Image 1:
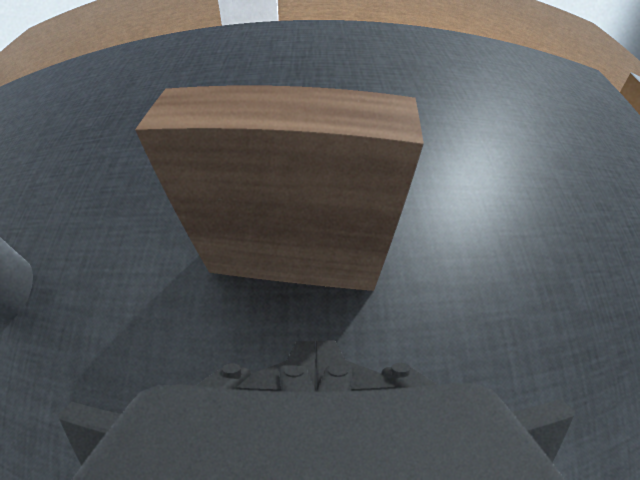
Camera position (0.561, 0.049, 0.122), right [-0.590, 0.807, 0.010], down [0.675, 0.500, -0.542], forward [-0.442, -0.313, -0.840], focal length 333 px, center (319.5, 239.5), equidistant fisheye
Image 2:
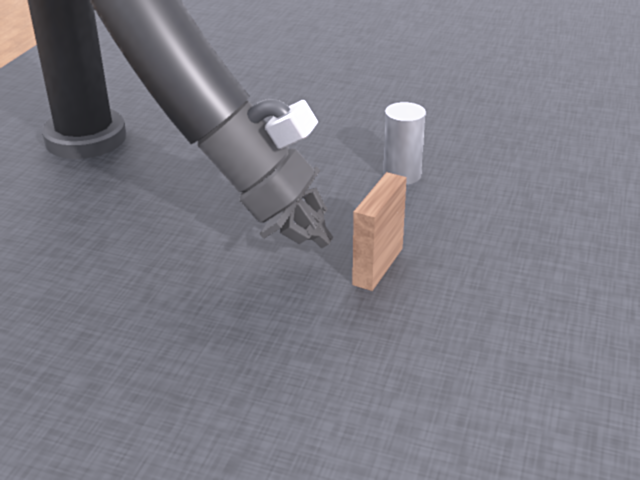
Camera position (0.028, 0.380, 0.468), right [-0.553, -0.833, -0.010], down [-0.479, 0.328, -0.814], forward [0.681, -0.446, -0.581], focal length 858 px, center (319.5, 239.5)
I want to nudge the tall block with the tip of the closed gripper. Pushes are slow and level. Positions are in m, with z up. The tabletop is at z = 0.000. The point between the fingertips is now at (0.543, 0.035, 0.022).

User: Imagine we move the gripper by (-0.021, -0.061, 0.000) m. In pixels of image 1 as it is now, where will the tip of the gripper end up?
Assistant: (222, 214)

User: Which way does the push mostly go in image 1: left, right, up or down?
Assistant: up

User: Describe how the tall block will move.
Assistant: It slides, and turns clockwise by about 25° (seen from above).

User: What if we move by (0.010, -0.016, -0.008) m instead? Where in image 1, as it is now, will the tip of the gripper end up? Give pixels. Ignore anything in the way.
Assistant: (259, 354)

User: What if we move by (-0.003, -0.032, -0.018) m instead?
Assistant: (253, 310)

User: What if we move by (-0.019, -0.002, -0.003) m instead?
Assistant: (344, 308)

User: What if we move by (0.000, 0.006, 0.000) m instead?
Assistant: (333, 366)

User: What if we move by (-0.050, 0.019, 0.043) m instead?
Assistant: (492, 190)

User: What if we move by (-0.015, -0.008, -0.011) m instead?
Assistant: (322, 314)
